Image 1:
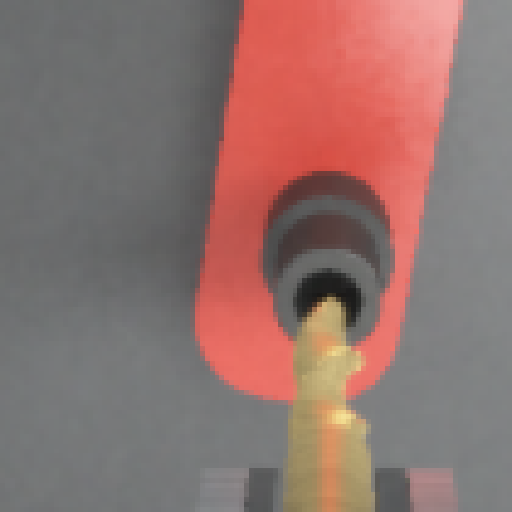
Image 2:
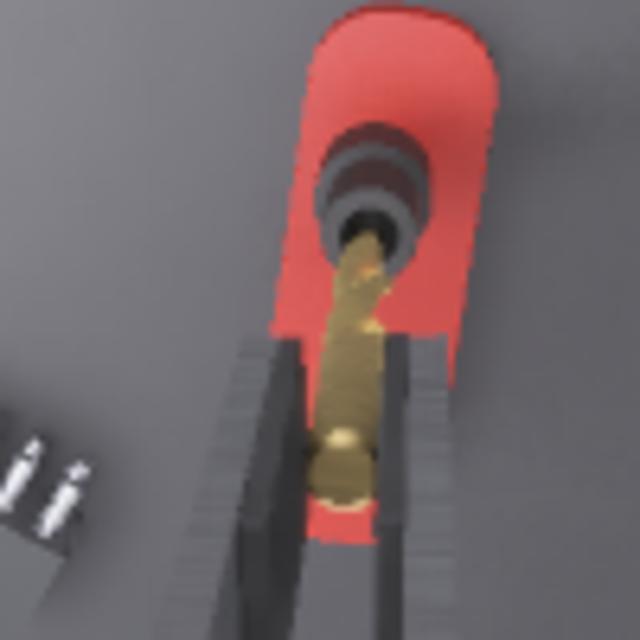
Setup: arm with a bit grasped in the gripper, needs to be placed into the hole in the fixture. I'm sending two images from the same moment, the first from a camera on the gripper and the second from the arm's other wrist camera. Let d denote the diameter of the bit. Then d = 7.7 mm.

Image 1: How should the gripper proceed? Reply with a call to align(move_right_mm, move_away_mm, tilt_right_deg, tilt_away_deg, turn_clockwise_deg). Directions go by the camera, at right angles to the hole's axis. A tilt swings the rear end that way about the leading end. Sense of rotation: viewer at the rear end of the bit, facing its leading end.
align(0.0, 0.0, 0, 0, 0)
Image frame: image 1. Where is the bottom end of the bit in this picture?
(328, 330)
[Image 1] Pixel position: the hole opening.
(328, 302)
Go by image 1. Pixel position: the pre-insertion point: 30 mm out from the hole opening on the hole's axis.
(328, 390)
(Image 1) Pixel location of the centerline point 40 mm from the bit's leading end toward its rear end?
(328, 471)
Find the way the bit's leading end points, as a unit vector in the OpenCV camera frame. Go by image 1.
[0.00, -0.27, 0.96]
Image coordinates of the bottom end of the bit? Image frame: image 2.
(366, 260)
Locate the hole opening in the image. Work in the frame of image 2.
(369, 237)
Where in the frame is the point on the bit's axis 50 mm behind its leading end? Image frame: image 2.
(350, 405)
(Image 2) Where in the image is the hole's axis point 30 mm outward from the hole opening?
(361, 308)
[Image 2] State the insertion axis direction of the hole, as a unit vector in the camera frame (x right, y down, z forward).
[0.03, -0.18, 0.98]
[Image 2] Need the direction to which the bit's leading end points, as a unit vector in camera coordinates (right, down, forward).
[0.03, -0.18, 0.98]
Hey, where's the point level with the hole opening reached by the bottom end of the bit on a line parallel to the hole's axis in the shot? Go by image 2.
(369, 237)
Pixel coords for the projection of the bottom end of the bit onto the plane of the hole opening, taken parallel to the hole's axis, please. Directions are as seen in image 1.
(328, 302)
